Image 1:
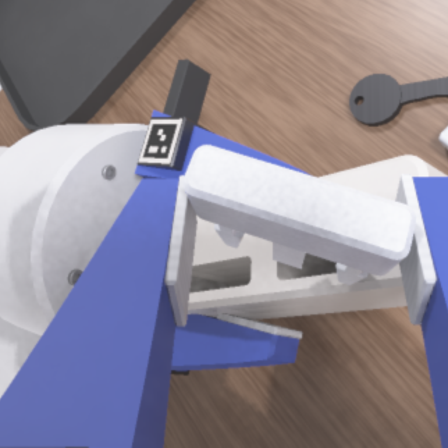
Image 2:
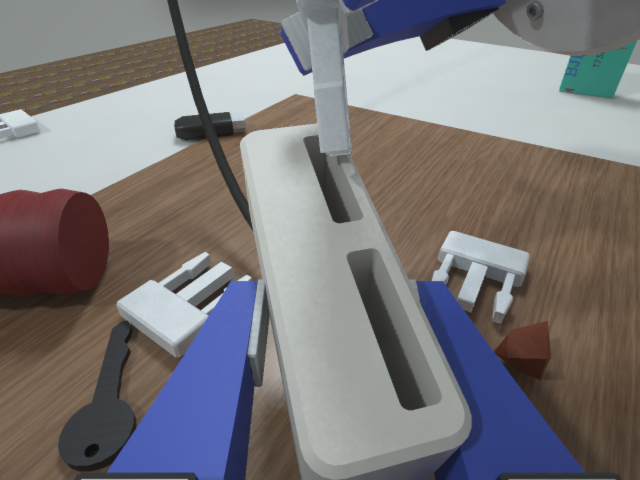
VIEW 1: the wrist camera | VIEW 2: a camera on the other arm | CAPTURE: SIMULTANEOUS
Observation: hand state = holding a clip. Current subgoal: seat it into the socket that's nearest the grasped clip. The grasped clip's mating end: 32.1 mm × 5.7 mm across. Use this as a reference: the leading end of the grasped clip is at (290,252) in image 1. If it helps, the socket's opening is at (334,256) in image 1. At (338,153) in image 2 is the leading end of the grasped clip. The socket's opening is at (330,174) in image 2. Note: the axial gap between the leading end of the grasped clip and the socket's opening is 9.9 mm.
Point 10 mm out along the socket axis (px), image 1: (307,248)
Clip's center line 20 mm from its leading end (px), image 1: (293,231)
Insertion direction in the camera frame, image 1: [0.65, 0.35, 0.68]
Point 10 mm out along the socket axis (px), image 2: (332,140)
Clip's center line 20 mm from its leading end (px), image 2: (329,60)
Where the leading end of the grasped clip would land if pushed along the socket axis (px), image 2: (336,186)
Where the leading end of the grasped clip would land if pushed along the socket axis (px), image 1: (317,260)

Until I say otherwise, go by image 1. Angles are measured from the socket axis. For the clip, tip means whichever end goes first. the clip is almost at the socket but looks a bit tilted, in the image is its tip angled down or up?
its tip is angled down.

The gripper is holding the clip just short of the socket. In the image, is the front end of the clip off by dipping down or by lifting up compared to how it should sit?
down

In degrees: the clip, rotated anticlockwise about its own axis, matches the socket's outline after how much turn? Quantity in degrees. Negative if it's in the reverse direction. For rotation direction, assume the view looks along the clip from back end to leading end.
17.5

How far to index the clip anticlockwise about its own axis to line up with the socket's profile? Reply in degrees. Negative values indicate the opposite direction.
17.5

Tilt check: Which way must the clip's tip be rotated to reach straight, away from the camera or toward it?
The tip must be rotated 38.7° toward the camera.

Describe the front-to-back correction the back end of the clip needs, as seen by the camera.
Leaning away from the camera

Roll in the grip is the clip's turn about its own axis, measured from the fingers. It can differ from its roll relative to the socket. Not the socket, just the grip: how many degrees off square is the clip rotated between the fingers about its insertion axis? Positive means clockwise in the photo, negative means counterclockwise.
18.2°

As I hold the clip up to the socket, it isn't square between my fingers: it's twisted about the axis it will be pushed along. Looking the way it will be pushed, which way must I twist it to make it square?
Counterclockwise

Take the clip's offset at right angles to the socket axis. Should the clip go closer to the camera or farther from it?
Closer

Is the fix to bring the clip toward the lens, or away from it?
Toward the lens, 4.4 mm.
